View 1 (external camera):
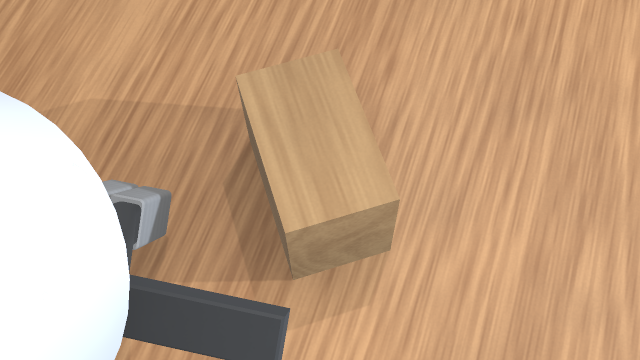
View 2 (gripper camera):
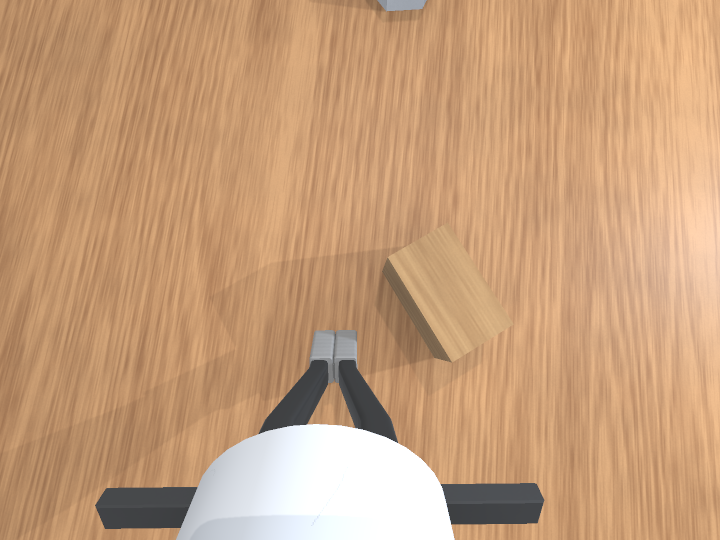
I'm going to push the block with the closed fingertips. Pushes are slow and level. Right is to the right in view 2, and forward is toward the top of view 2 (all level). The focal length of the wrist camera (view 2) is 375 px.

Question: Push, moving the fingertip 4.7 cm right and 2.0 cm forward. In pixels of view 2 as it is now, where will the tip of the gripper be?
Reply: (430, 300)

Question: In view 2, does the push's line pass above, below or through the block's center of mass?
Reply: Through it

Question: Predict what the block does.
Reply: It slides along with almost no turn.

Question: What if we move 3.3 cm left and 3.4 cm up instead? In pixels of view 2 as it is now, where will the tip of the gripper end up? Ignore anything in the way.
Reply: (247, 343)
